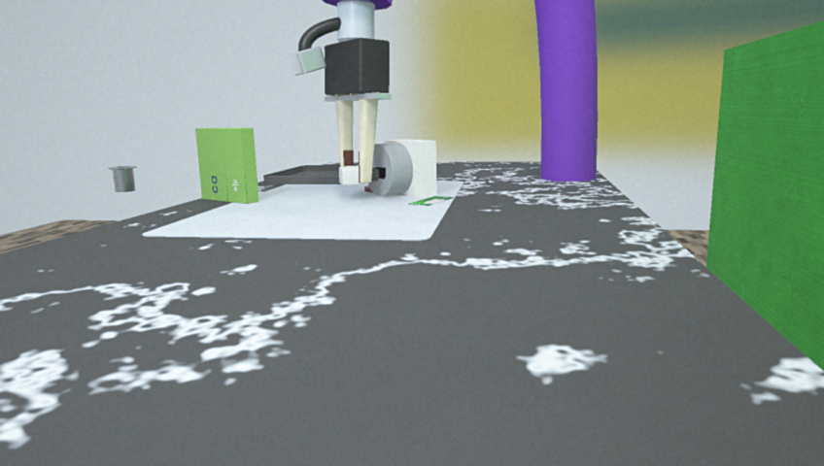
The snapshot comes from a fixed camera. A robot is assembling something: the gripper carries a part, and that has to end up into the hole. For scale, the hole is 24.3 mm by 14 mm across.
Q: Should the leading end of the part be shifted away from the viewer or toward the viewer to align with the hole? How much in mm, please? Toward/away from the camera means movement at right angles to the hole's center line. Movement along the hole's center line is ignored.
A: Unclear from this view: somewhere between 3 mm toward and 7 mm away. I'd look again from closer, or from another side.

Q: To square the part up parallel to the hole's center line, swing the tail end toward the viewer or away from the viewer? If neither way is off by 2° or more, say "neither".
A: toward

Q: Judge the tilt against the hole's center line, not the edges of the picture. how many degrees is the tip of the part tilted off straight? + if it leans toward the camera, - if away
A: +19.8°

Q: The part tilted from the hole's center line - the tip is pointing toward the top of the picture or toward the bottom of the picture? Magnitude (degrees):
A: 2.1° down

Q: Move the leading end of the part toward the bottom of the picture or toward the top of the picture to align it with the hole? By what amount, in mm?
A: 1 mm up
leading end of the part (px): [376, 174]
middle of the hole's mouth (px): [380, 173]
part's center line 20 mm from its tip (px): [359, 175]
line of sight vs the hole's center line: 58.6°
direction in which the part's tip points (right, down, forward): [0.97, -0.08, 0.25]
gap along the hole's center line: 6 mm
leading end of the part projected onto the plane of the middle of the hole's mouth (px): [380, 173]
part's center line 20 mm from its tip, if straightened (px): [361, 175]
